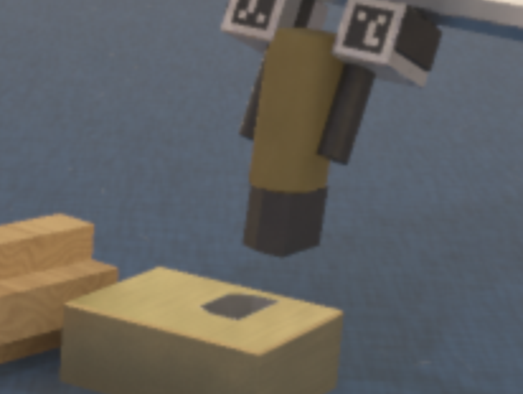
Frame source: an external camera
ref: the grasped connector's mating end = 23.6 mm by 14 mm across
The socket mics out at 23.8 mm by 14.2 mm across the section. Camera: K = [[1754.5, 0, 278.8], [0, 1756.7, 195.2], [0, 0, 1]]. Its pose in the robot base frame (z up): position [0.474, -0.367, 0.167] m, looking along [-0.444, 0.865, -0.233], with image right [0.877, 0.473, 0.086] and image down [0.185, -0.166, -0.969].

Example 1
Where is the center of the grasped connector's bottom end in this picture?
(278, 246)

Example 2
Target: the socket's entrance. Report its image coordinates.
(236, 305)

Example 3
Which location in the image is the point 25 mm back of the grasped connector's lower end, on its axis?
(291, 156)

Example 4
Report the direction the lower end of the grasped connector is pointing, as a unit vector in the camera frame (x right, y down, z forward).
[-0.14, 0.97, 0.19]

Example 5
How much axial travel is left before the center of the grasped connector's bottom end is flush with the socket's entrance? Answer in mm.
20.0 mm

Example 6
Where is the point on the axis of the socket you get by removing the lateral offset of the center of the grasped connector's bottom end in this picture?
(242, 235)

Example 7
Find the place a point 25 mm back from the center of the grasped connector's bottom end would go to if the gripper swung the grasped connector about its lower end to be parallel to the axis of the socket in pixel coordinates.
(286, 156)

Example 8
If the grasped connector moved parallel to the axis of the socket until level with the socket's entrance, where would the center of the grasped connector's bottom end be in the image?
(272, 316)

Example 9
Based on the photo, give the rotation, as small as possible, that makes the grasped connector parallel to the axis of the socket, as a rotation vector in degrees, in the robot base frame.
[3, -2, 0]

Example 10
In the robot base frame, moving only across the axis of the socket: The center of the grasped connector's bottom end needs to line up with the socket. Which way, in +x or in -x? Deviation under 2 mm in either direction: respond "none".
-x

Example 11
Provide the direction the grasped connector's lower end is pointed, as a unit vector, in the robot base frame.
[-0.03, -0.06, -1.00]

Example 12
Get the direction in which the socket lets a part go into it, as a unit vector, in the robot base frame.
[0.00, 0.00, -1.00]

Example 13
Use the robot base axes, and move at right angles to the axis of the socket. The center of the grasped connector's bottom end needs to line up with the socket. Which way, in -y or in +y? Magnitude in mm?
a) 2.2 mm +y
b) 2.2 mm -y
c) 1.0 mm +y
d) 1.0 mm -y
a

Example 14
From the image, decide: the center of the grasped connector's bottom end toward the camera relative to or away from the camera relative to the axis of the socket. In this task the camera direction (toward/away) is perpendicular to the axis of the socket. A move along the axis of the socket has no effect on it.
toward

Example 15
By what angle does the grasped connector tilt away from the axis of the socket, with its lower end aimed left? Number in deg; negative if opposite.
3.0
